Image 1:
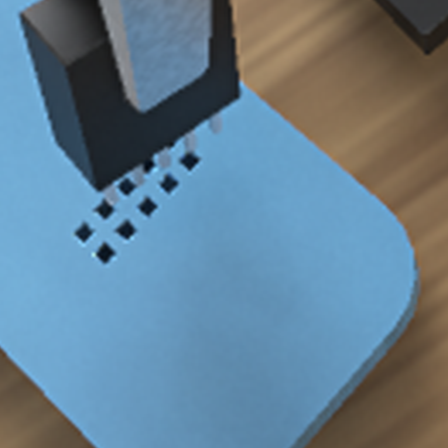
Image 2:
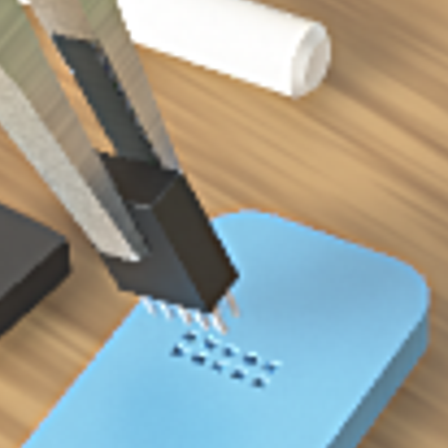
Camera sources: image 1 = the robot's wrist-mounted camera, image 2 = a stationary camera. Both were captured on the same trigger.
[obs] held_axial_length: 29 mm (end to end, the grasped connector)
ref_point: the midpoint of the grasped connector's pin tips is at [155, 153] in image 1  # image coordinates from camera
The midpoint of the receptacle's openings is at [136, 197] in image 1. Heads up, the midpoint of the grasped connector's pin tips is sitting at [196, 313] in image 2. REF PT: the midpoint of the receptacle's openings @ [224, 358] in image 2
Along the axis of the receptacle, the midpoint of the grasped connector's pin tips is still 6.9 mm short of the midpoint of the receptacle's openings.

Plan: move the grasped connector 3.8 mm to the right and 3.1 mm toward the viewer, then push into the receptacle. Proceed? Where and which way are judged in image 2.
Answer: No. Tilt the grasped connector's back end 19.2 degrees to the right and 2.7 degrees toward the viewer, pivoting on its tip. Twist it 7.3 degrees anticlockwise, as seen from its back end. Then make that move, and slide it straight in.

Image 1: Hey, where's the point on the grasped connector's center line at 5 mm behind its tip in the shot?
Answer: [150, 128]

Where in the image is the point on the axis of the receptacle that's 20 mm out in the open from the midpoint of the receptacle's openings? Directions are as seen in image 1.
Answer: [89, 156]

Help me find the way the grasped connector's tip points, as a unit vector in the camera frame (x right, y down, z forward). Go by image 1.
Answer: [0.08, 0.63, 0.77]

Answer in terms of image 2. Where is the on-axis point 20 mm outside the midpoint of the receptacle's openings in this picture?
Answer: [218, 263]

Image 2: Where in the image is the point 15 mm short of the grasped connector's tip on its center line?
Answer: [158, 245]

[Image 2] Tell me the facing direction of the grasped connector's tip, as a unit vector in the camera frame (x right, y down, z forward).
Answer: [0.38, 0.70, 0.61]

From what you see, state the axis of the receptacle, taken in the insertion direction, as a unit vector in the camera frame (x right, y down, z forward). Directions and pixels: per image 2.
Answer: [0.05, 0.73, 0.68]

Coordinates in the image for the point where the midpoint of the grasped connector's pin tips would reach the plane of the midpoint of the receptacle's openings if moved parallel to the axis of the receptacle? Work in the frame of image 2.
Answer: [198, 346]

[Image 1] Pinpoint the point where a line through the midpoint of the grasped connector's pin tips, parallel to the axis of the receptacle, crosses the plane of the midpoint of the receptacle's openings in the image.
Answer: [169, 168]

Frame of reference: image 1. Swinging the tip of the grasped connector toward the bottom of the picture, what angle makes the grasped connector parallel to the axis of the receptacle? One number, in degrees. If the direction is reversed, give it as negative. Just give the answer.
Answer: -18.4

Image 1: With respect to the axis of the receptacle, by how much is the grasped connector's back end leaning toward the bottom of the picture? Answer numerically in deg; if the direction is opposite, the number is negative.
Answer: -18.4
